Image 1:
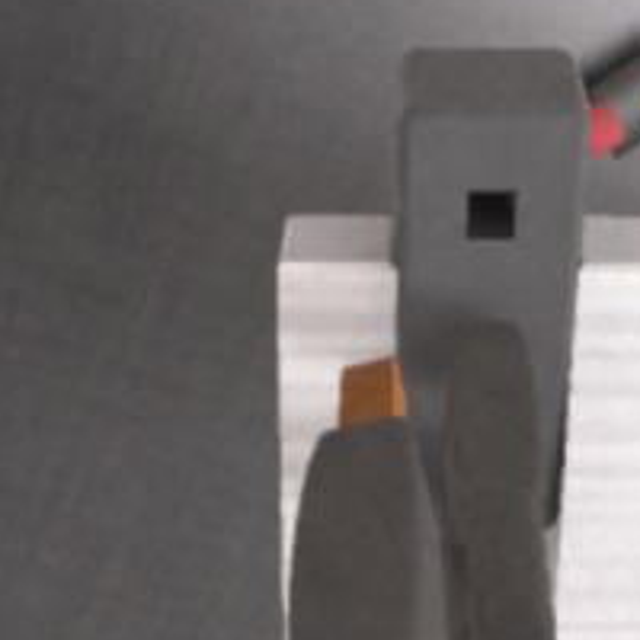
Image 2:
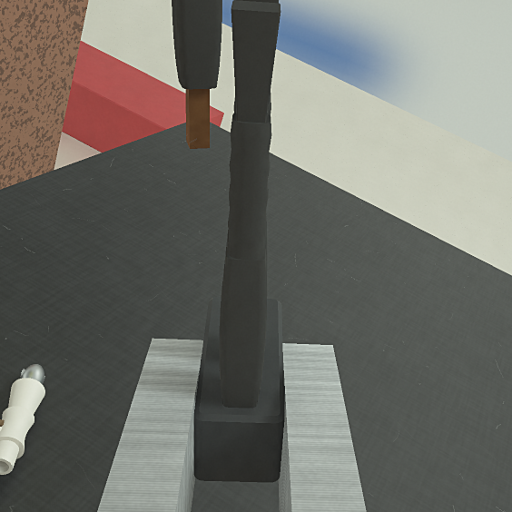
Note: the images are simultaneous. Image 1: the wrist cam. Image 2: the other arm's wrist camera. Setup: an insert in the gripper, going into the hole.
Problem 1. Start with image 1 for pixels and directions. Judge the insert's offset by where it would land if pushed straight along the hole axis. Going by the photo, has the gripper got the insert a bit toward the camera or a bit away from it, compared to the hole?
A bit toward the camera, 3.3 mm.
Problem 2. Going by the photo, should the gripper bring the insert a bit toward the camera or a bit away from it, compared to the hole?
A bit away from the camera, 3.3 mm.
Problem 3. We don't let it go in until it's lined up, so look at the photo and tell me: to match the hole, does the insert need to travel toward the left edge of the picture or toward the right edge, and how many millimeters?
Toward the right edge, 10.1 mm
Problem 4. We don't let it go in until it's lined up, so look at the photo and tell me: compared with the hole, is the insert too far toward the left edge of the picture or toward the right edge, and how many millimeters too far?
Toward the left edge, 10.1 mm
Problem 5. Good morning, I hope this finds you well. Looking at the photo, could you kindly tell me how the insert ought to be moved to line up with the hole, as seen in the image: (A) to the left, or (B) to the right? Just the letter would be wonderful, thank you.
B
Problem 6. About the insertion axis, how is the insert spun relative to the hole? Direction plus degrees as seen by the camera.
CCW 14.5°
